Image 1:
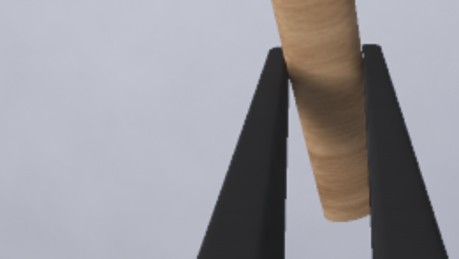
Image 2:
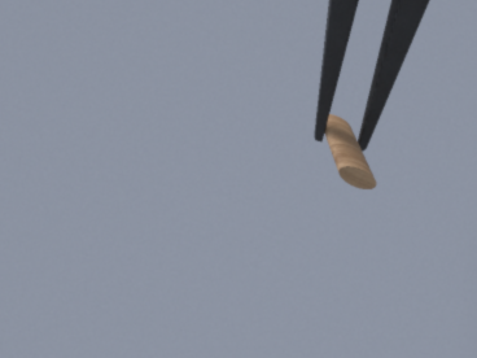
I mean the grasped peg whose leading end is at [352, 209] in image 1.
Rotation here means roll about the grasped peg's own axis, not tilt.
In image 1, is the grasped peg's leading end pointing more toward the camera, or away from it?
away

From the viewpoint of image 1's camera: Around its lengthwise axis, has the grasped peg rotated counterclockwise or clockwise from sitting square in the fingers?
counterclockwise
